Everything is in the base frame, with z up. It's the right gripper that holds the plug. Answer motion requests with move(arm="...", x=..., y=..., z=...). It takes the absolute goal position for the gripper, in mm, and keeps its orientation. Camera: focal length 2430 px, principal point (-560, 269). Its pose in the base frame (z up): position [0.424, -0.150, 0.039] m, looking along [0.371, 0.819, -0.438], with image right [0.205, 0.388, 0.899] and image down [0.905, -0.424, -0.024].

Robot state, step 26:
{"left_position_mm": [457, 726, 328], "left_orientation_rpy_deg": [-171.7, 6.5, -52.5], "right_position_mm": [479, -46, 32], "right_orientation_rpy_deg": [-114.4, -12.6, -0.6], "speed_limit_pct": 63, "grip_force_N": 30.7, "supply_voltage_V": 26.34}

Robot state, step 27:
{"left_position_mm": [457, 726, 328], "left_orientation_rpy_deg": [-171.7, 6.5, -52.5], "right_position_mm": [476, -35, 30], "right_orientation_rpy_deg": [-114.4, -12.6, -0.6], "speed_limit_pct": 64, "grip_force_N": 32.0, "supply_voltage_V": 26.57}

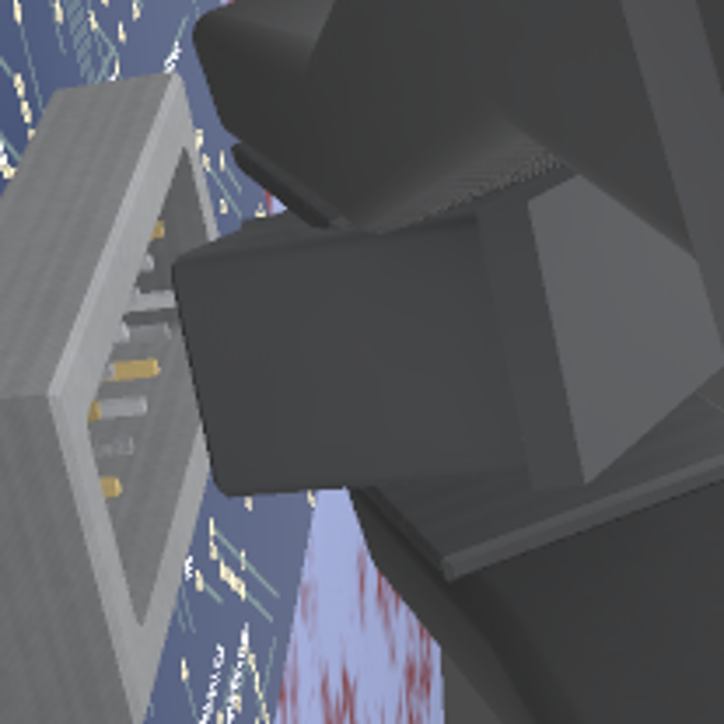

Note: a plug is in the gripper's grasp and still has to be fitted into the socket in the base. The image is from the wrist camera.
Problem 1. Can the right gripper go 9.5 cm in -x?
move(arm="right", x=381, y=-35, z=30)
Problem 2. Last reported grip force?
32.0 N
